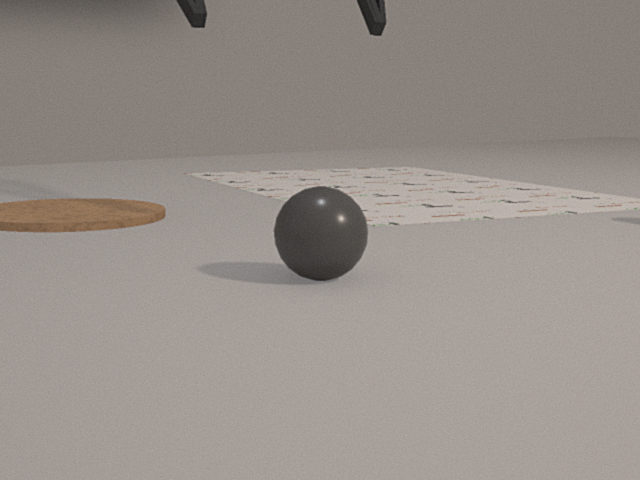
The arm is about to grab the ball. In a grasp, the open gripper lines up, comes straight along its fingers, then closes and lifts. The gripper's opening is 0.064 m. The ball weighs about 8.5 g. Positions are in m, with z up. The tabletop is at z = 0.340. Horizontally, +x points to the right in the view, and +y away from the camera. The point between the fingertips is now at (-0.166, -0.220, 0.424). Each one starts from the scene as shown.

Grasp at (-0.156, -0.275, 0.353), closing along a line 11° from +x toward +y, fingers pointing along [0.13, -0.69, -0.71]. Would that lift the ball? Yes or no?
Yes

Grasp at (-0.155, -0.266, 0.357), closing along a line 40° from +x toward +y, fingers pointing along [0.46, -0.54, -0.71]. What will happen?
It's held firmly, and lifts cleanly.

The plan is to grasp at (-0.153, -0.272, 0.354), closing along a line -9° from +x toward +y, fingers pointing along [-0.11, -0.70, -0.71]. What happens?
It's held firmly, and lifts cleanly.

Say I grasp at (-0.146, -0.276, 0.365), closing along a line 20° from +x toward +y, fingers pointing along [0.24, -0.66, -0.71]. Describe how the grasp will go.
It slips out as the fingers close.
